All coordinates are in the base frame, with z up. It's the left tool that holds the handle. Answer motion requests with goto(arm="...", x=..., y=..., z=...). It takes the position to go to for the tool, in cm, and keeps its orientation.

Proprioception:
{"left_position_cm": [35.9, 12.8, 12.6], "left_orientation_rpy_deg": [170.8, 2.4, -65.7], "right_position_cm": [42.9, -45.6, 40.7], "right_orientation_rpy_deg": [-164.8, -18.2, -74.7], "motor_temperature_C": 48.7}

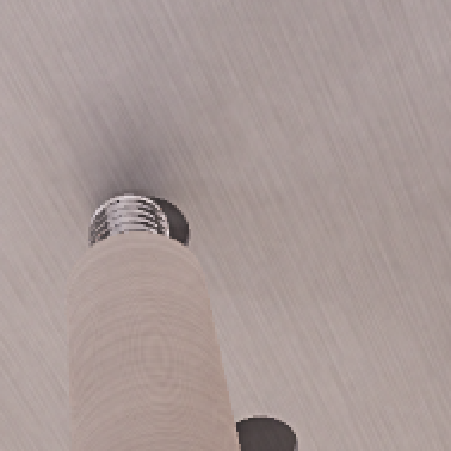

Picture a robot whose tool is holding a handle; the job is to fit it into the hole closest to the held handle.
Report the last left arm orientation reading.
[170.8, 2.4, -65.7]
